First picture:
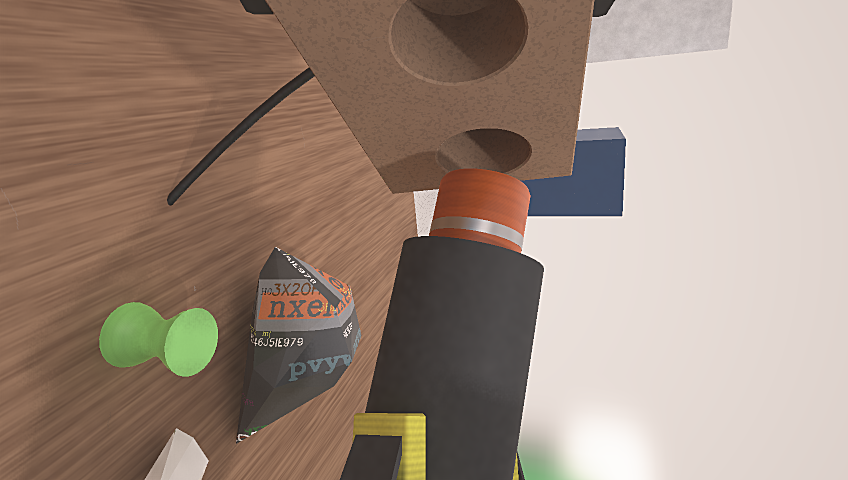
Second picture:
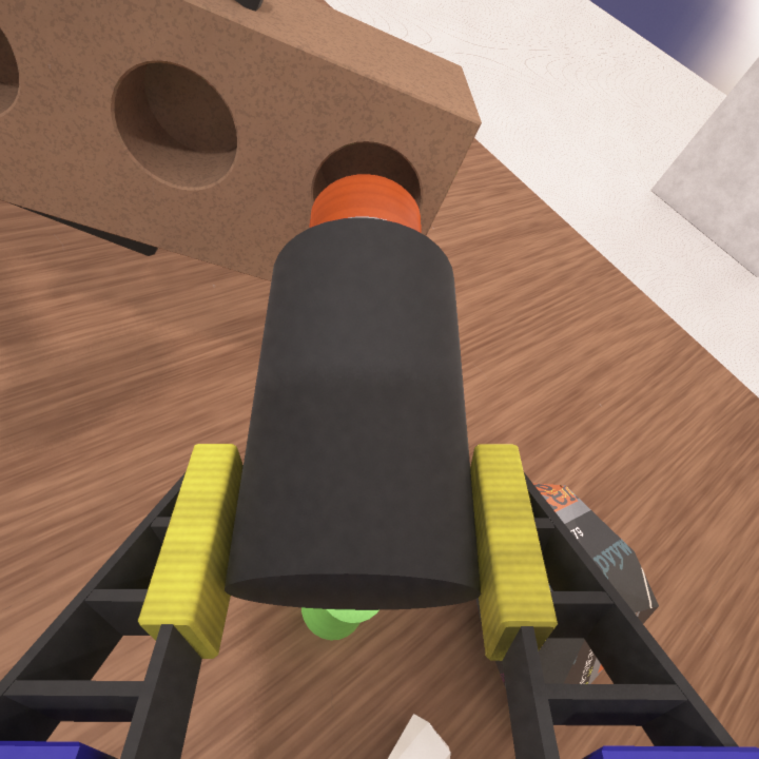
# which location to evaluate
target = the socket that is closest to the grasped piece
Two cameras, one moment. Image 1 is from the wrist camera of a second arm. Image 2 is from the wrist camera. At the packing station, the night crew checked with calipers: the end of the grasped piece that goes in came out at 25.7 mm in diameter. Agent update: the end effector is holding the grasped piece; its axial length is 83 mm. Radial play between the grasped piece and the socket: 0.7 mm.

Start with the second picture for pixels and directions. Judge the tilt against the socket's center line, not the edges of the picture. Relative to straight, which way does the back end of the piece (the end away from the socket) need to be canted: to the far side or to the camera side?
Camera side
